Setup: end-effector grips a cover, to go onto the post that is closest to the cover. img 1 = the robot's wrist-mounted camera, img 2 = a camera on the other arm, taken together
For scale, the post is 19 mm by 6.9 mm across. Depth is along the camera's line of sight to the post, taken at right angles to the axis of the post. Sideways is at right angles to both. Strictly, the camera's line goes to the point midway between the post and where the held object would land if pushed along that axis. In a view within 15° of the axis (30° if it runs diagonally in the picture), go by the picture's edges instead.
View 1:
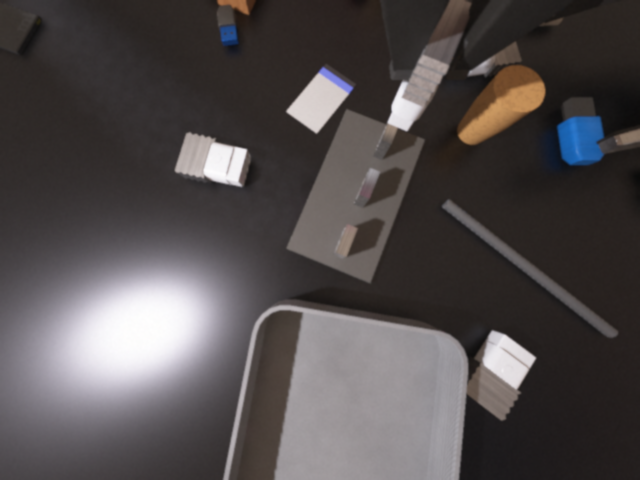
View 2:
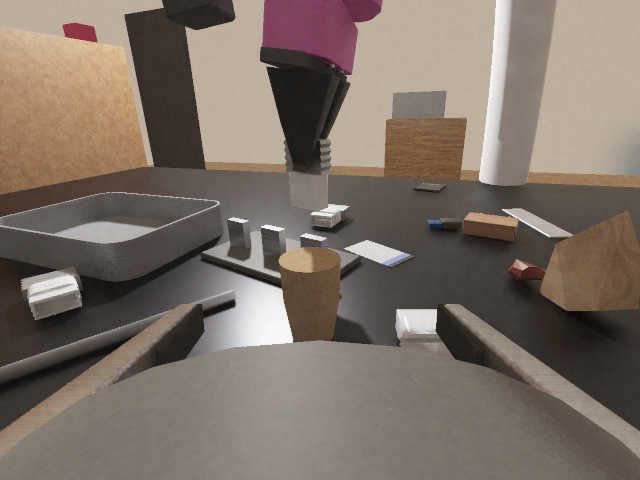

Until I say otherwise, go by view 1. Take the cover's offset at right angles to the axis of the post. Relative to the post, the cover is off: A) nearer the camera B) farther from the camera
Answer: A
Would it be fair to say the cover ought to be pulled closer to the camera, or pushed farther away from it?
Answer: pushed
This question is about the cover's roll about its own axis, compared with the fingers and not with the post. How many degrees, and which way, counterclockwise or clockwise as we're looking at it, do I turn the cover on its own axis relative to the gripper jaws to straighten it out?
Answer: 24.8 degrees counterclockwise
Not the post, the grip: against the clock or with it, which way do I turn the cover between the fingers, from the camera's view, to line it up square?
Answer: against
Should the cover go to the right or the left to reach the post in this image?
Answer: The left
